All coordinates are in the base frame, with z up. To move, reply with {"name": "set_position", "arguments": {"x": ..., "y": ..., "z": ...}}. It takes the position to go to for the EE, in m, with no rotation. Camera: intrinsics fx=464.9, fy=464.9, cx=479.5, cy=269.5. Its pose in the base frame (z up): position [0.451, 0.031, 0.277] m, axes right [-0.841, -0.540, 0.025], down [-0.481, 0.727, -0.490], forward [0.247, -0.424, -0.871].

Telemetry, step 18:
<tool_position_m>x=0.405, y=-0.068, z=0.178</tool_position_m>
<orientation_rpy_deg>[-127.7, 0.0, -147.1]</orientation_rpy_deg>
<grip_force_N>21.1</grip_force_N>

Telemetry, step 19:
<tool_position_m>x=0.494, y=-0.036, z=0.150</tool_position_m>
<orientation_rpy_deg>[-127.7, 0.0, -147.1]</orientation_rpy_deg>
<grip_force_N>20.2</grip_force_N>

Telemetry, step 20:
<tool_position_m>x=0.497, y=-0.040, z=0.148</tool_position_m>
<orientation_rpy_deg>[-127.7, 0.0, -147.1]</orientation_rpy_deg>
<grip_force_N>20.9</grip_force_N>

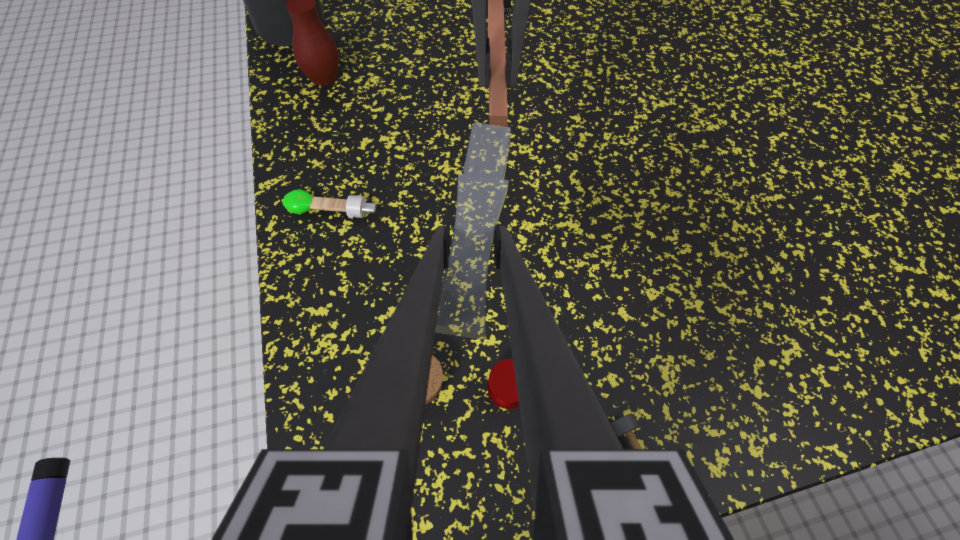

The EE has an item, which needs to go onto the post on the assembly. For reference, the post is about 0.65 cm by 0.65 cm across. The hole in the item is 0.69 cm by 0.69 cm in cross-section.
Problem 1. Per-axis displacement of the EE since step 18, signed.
x=0.092, y=0.028, z=-0.030
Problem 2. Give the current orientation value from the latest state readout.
[-127.7, 0.0, -147.1]
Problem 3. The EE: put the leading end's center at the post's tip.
{"name": "set_position", "arguments": {"x": 0.498, "y": -0.047, "z": 0.149}}
